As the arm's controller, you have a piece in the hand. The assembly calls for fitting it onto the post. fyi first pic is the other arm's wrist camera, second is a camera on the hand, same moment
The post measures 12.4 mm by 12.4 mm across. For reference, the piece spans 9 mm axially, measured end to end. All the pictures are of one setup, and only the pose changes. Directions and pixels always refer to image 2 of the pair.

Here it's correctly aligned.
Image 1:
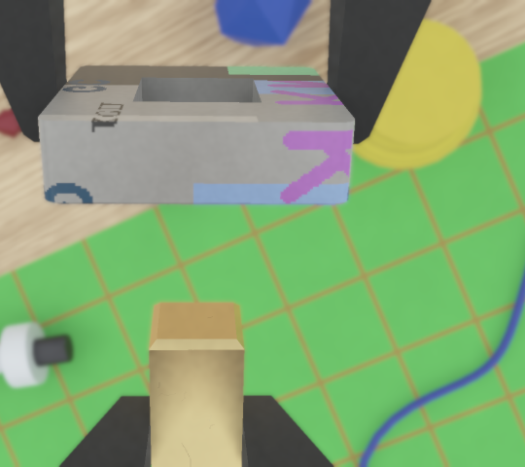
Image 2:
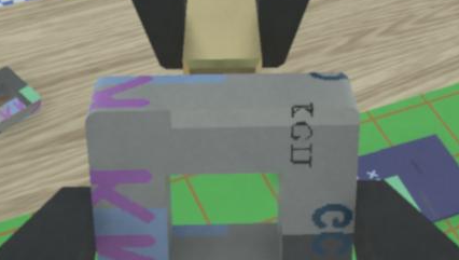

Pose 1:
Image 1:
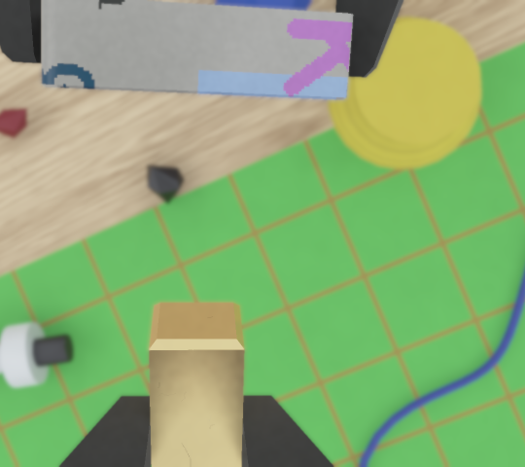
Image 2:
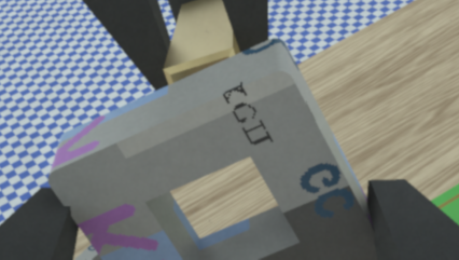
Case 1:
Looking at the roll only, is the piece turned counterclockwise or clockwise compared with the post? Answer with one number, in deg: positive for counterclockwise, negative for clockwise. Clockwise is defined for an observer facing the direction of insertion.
+8
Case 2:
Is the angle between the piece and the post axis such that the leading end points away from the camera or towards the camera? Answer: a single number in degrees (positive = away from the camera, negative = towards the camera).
-11
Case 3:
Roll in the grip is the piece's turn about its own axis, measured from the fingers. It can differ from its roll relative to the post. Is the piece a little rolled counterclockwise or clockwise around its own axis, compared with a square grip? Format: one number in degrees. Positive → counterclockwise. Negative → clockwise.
+26
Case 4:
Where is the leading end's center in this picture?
x=222, y=180
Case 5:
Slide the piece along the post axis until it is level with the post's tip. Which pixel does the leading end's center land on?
x=225, y=104

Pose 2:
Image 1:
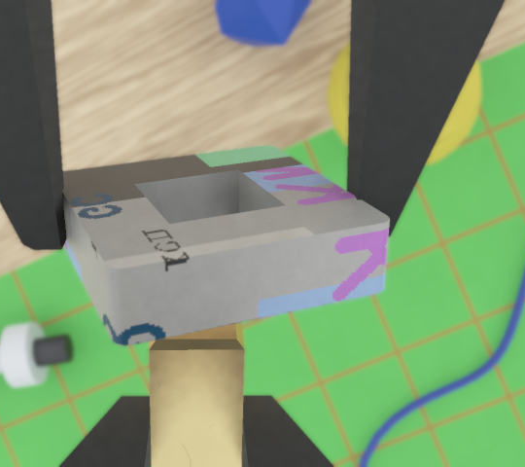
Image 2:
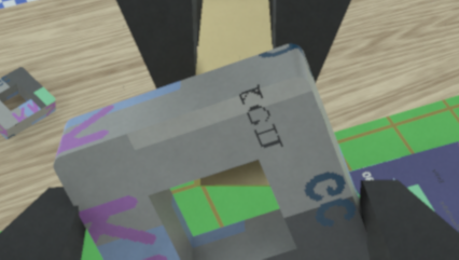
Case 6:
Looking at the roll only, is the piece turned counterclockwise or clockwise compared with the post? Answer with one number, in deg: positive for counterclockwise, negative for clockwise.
+20
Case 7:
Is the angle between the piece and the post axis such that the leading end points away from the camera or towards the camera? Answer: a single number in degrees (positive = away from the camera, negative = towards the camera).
+1
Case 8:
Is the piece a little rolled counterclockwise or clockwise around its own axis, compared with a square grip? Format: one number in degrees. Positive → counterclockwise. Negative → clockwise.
+20
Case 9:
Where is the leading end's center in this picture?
x=223, y=180
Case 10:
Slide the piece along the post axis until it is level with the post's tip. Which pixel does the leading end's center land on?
x=224, y=137
